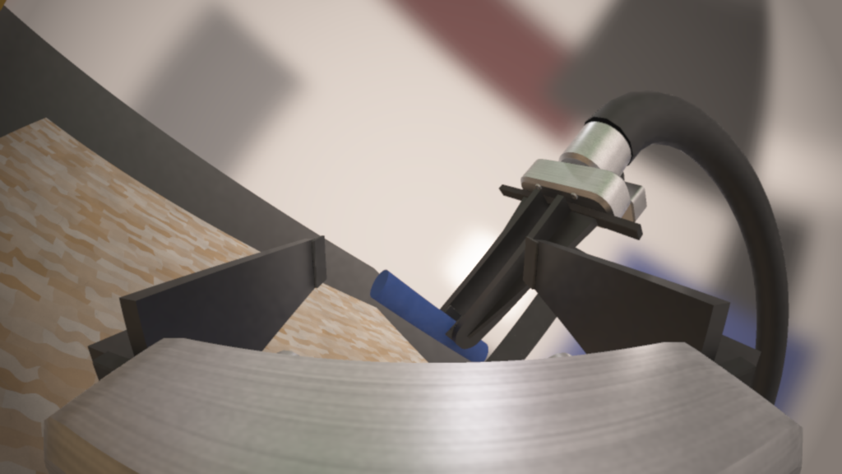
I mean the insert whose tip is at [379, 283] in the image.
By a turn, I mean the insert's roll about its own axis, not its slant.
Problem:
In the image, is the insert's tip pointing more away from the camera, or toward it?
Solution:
Toward

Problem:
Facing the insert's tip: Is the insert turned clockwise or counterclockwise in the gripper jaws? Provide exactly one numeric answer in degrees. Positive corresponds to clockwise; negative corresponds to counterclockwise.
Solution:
-30
